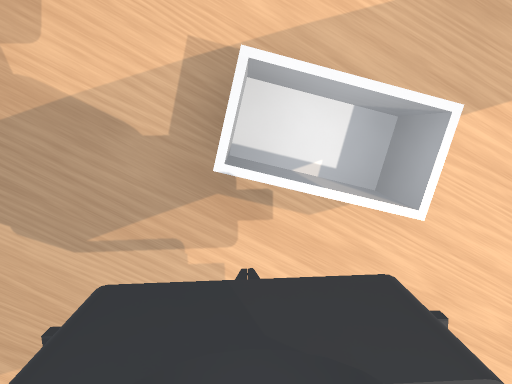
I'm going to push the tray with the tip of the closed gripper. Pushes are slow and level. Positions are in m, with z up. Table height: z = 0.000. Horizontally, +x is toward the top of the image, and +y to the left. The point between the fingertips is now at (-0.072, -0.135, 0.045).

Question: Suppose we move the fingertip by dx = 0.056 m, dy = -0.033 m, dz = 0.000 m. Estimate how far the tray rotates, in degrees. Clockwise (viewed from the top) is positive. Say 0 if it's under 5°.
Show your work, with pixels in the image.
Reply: The push goes from (247, 277) to (320, 159).
In the image, it goes mostly up.
The center of mass is at (321, 136). Projected to the push's height, it's at (333, 137).
The push's line passes through the center of mass.
Pushing up, through the center of mass, slides it with almost no turn.
Answer: 0

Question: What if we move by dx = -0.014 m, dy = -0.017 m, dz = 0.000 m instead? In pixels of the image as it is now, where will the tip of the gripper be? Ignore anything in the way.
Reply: (283, 303)

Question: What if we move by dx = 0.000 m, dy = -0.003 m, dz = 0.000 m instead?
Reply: (254, 277)
